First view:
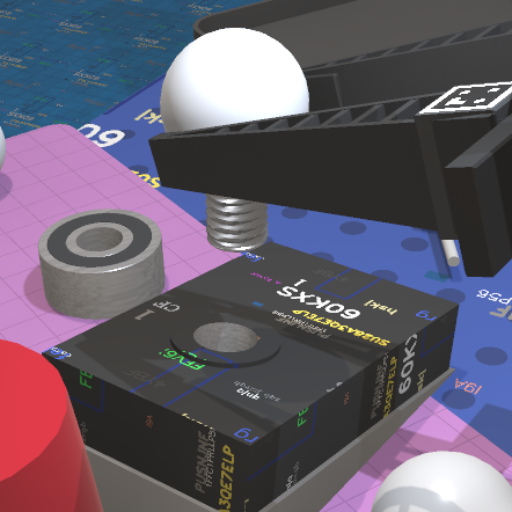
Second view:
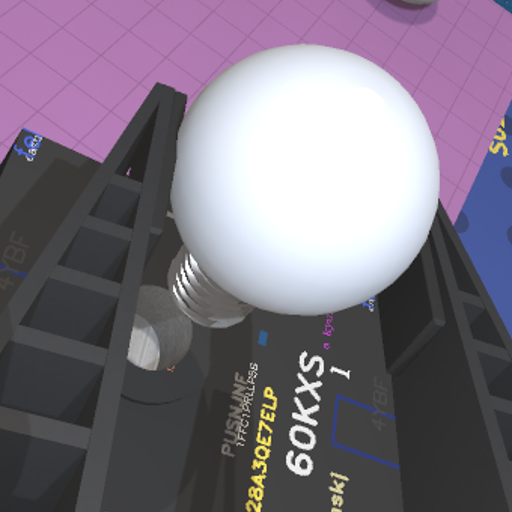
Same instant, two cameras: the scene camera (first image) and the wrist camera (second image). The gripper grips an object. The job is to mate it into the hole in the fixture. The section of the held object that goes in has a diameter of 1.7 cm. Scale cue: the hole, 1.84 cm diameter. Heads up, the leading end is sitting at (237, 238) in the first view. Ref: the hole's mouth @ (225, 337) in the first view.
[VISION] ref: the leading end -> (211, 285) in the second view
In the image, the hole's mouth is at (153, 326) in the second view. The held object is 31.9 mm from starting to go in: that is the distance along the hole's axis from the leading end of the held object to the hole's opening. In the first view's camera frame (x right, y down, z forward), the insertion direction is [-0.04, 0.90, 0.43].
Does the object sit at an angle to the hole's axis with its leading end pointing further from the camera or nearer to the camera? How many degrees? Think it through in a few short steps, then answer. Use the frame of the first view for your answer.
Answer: If it were straight, the object would be seen about 68° from end-on
It's seen about 61° from end-on
Its rear end leans 68 - 61 = 7° nearer to the camera, so its leading end points further from the camera
So: Further, 7°
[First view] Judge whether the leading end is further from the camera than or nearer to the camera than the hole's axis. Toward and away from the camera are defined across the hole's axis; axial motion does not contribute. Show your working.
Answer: The first view: leading end at (237, 238), hole at (225, 337)
The second view: leading end at (211, 285), hole at (153, 326)
Let g be the gap along the axis, d the offset away from the first view's camera, and s the offset to the right in the first view
s ≈ 1.2 mm
In the first view it looks 26.9 mm out along the axis: 0.89 g + 0.45 d = 26.9
In the second view it looks 12.4 mm out along the axis: 0.49 g + 0.83 d - 0.28 s = 12.4
Solving: g = 32.0 mm, d = -3.6 mm
So: Nearer
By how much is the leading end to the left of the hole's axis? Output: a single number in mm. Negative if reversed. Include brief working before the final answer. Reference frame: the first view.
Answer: Leading end at (237, 238), hole at (225, 337)
Gap along the axis ≈ 31.9 mm
Pushed straight in, it lands at (229, 342)
Its miss has a component of 4.3 px to the right
Scale that way ≈ 3.54 px/mm
Offset = 4.3 / 3.54 = 1.2 mm
So: -1.2
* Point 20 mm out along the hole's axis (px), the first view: (230, 272)
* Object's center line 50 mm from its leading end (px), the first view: (233, 62)
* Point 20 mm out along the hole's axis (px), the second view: (195, 296)
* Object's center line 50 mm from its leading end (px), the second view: (339, 137)
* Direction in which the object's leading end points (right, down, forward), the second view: [-0.40, 0.52, 0.75]
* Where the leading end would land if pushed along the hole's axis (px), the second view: (140, 336)
